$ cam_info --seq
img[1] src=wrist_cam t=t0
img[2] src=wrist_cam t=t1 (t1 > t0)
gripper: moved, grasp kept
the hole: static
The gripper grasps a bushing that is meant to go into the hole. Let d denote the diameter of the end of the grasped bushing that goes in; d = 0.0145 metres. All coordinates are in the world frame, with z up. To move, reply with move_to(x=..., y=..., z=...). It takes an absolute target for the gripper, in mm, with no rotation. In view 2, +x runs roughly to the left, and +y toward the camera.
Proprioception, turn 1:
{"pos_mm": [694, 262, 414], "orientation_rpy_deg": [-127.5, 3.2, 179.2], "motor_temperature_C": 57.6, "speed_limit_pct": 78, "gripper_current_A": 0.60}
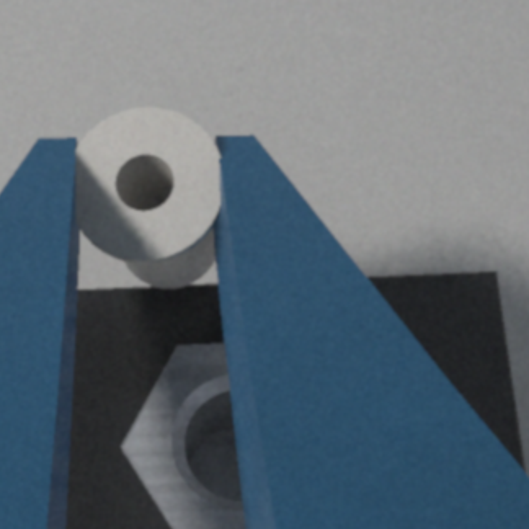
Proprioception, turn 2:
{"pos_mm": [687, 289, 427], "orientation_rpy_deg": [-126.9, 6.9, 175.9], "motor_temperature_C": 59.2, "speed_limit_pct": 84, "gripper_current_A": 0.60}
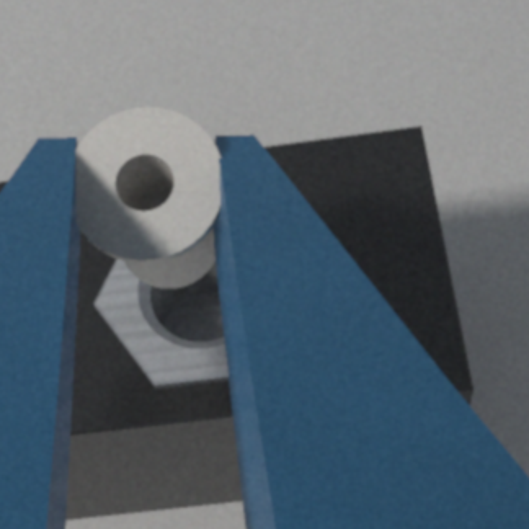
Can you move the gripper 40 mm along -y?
move_to(x=687, y=249, z=427)
